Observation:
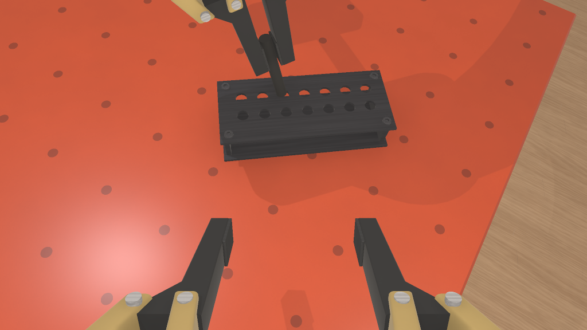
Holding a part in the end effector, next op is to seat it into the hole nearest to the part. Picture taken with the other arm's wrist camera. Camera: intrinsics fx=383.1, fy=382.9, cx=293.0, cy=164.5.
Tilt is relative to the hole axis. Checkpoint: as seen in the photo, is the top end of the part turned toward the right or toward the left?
left
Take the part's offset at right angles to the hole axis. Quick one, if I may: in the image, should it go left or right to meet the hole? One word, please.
right
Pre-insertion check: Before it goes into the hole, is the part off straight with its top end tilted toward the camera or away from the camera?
Its top end is tilted 3.1° away from the camera.
